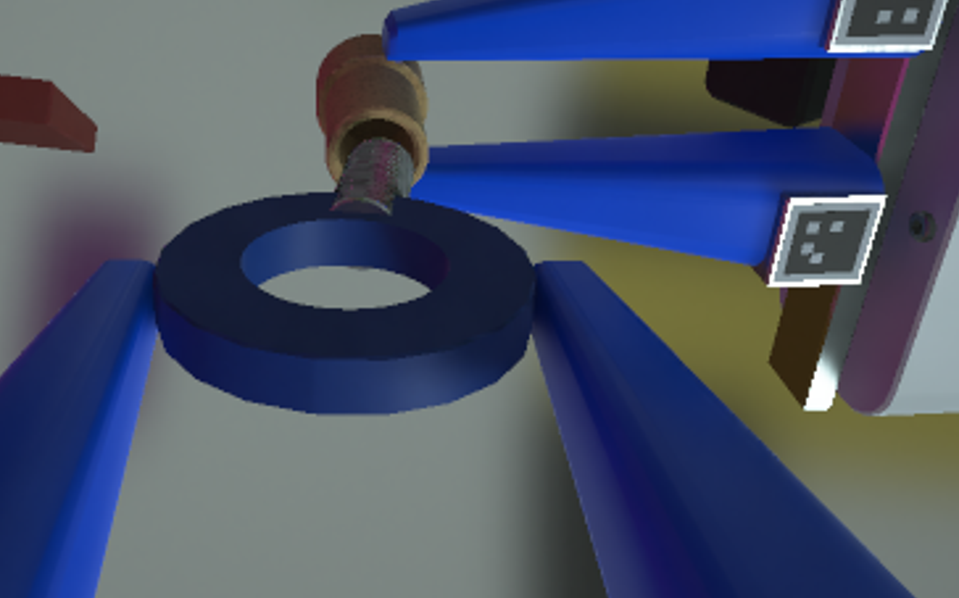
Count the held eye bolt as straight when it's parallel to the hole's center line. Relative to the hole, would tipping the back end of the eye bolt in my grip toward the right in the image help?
Yes

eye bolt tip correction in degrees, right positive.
-8

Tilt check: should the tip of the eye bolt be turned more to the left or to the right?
left

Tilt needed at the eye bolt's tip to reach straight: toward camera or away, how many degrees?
Toward, 8°
